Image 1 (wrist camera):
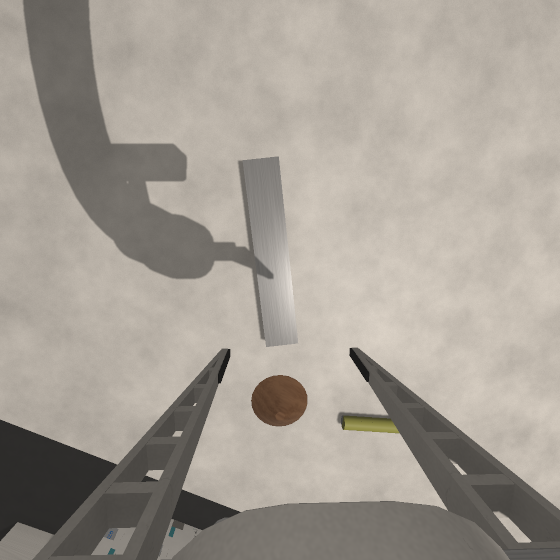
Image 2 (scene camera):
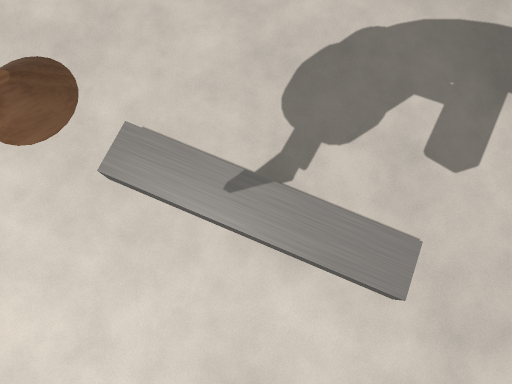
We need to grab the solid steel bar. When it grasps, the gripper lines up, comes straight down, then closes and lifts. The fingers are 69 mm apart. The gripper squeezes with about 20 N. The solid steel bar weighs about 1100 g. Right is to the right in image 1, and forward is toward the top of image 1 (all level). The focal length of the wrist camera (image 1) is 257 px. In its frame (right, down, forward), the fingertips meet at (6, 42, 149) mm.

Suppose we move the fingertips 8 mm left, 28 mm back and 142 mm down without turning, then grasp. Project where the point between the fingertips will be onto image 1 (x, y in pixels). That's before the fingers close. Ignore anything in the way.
(275, 320)

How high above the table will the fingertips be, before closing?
11 mm

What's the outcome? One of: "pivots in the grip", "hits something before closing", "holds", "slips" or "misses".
pivots in the grip

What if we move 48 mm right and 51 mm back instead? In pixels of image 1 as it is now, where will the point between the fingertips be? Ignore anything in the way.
(367, 429)

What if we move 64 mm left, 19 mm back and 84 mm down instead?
(213, 332)

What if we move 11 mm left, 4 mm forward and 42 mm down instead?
(271, 321)

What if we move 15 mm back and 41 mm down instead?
(286, 347)

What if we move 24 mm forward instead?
(290, 312)

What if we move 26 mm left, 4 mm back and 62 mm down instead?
(252, 323)

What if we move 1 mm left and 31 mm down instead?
(285, 332)

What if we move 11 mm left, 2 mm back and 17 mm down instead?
(271, 344)
